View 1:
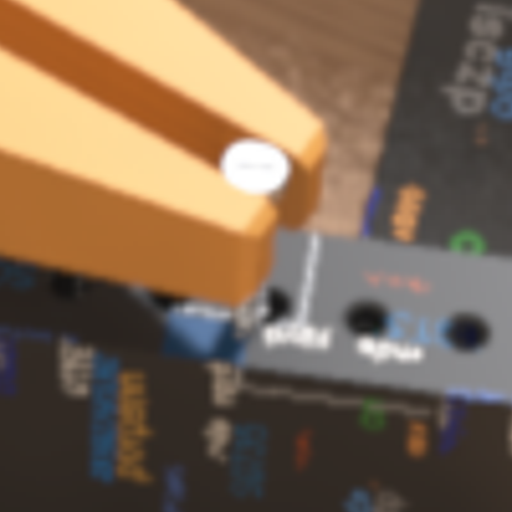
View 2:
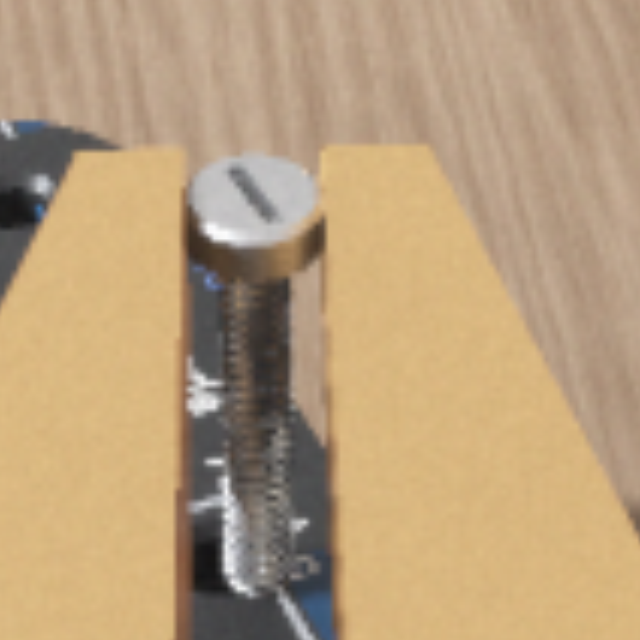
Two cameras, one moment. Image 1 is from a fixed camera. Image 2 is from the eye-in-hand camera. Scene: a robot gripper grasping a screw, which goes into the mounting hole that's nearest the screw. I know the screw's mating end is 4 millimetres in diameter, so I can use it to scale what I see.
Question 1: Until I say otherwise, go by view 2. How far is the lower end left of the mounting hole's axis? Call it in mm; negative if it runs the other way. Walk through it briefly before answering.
Lower end at [260, 574], mounting hole at [219, 557]
Gap along the axis ≈ 0.1 mm
Pushed straight in, it lands at [260, 576]
Its miss has a component of 40.8 px right
Scale that way ≈ 17.27 px/mm
Offset = 40.8 / 17.27 = 2.4 mm
Final answer: -2.4
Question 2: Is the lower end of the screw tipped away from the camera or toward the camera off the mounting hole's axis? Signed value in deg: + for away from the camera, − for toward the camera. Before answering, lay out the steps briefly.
If it were straight, the screw would be seen about 45° from end-on
It's seen about 45° from end-on
Its top leans 45 - 45 = 0°
Final answer: 0
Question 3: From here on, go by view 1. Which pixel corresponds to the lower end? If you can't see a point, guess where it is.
[246, 313]
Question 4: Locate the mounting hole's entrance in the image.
[267, 306]
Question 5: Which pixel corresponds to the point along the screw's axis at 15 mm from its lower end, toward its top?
[251, 235]
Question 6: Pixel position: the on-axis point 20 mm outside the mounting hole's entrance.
[274, 201]
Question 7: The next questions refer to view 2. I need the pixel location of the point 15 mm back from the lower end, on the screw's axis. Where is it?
[256, 377]
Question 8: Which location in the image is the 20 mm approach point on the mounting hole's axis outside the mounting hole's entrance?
[211, 291]
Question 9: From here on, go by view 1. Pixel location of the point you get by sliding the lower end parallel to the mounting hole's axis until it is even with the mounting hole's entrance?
[246, 313]
